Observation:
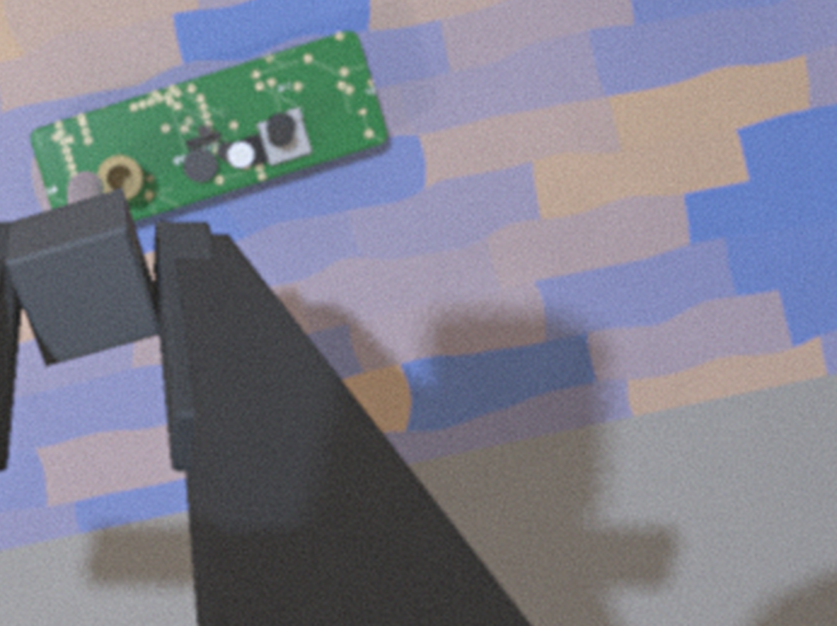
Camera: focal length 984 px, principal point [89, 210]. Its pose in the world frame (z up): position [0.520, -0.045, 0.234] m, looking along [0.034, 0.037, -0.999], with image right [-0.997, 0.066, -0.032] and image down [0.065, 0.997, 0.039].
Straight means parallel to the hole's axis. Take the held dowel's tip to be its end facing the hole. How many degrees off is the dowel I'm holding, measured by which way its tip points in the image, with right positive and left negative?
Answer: -2°
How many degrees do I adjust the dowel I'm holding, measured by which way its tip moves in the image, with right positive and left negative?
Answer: 2°
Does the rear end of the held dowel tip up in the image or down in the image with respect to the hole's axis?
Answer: Down
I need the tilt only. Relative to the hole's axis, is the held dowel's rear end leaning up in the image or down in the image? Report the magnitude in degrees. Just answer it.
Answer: Down, 18°
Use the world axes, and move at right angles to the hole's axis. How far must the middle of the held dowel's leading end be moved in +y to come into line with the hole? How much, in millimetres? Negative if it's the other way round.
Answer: -1
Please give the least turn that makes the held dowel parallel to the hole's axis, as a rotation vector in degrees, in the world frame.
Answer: [19, 1, 0]
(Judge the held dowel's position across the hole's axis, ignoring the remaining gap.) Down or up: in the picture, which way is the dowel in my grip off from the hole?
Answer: down
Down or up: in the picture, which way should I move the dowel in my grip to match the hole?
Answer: up
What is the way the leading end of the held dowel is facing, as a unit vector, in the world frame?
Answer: [0.01, -0.32, -0.95]
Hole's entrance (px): [119, 178]
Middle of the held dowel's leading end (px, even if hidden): [86, 187]
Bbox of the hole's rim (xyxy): [106, 164, 133, 191]
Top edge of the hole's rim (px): [119, 164]
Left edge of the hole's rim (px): [106, 178]
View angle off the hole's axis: 0°
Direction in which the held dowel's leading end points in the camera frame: [0.00, -0.35, 0.94]
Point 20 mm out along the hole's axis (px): [119, 178]
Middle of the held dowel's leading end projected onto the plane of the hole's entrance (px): [97, 182]
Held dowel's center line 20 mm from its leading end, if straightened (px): [80, 189]
